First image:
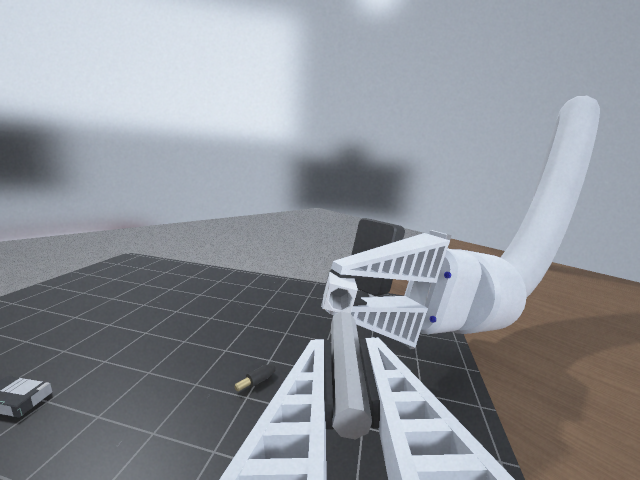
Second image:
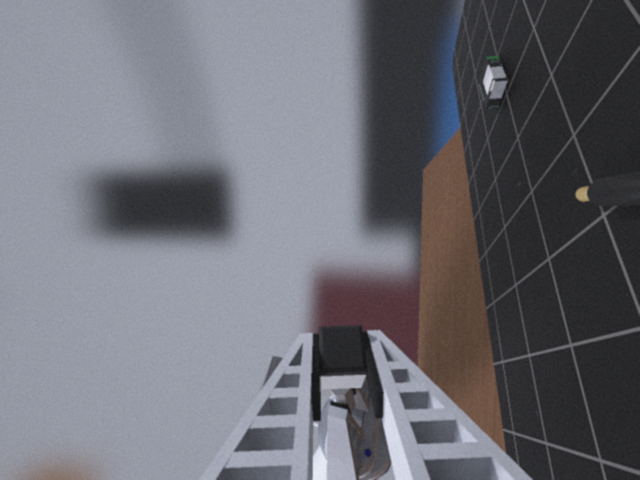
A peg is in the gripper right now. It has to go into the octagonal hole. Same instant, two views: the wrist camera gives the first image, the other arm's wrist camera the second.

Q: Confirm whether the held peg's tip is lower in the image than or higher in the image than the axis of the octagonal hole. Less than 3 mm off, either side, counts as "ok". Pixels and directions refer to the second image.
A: ok

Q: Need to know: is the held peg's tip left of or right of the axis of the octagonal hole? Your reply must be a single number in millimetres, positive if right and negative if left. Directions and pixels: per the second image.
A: 0

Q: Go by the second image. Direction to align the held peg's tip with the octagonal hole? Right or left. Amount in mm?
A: 0 mm

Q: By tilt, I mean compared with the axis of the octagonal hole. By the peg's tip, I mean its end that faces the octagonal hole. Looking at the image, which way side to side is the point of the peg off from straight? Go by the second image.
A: Left

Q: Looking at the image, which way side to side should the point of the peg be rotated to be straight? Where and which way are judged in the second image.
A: Right

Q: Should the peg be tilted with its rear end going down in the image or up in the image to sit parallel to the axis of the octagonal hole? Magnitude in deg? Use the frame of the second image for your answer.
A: Up, 2°
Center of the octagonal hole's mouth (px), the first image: [340, 299]
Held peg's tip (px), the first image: [343, 322]
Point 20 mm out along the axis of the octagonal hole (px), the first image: [341, 315]
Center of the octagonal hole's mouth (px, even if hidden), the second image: [340, 368]
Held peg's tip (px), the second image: [339, 383]
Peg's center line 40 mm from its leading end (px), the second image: [346, 400]
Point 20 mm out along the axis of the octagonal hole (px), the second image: [339, 379]
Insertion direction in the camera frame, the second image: [-0.03, -0.61, -0.79]
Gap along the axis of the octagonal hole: 27 mm
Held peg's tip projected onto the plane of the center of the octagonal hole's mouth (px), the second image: [340, 369]
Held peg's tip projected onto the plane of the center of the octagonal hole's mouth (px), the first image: [340, 300]
